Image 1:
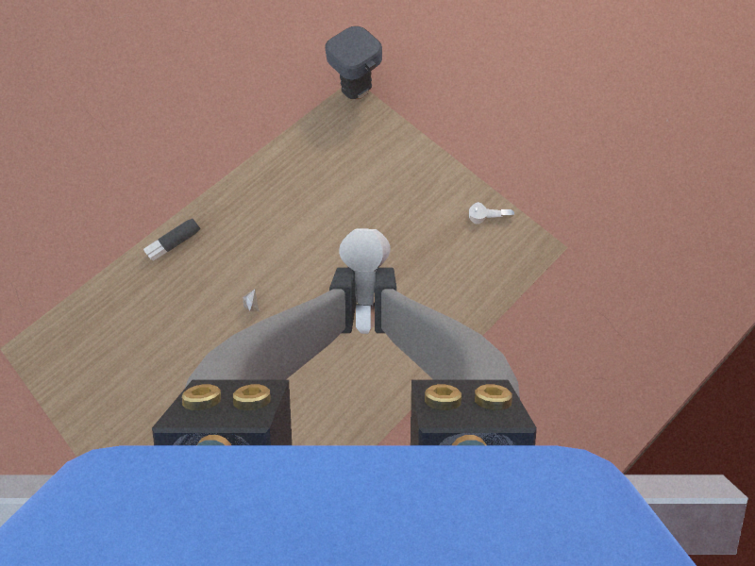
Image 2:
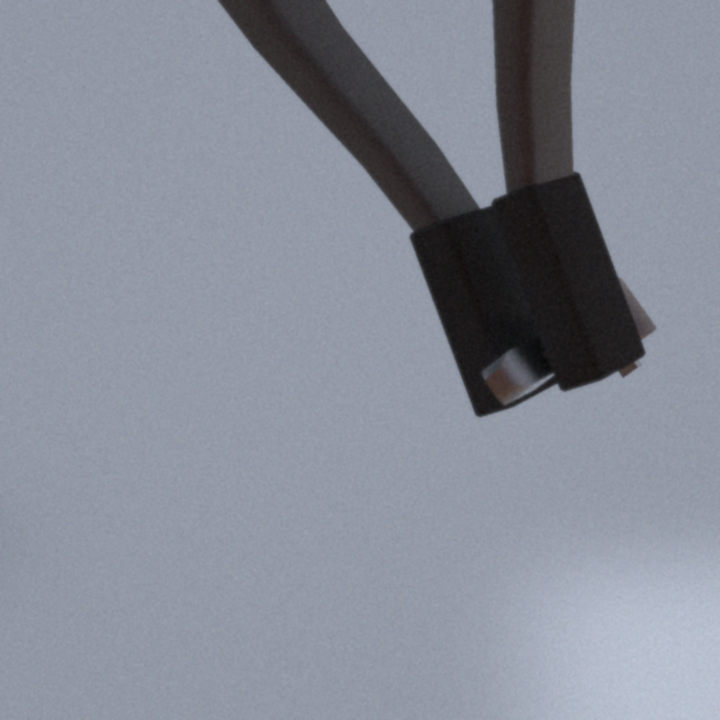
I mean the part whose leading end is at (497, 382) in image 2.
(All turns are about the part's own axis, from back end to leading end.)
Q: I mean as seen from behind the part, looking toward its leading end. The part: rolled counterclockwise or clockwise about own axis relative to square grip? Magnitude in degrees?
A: Clockwise, 16.8 deg
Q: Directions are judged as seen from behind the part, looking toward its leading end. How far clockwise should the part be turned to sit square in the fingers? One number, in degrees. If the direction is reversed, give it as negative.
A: -16.8
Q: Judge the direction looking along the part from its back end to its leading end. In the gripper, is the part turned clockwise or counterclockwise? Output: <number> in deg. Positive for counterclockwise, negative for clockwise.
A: -16.8
